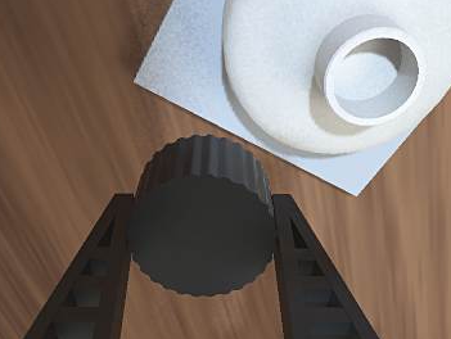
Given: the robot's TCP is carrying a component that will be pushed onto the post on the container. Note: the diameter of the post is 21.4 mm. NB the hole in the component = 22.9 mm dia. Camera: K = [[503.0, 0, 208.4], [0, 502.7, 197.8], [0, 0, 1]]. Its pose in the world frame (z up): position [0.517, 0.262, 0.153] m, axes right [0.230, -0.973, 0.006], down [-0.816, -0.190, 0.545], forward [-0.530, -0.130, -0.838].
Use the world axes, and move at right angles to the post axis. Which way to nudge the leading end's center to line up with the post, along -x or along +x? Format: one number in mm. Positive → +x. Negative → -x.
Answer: 30.4
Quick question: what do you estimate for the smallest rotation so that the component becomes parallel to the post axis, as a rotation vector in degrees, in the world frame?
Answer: [2, -1, 0]
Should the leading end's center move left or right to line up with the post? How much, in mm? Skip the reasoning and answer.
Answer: 41.4 mm right
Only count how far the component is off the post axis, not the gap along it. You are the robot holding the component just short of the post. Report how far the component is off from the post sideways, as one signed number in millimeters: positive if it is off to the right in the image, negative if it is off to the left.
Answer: -41.4 mm
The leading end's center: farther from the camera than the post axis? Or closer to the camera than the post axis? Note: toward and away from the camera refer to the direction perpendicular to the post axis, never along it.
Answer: farther
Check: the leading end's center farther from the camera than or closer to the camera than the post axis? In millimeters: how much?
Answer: 9.2 mm farther
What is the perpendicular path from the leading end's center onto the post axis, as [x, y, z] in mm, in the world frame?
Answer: [30.4, -29.6, 0.0]
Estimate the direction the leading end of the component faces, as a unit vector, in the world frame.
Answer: [-0.03, -0.03, -1.00]
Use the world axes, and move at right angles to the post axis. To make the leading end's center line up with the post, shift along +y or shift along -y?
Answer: -y
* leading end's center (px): (204, 194)
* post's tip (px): (375, 80)
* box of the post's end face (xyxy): [326, 30, 425, 125]
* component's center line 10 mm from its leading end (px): (202, 220)
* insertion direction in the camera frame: [-0.01, -0.55, 0.84]
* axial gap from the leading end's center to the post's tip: 8.4 mm
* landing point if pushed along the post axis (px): (204, 175)
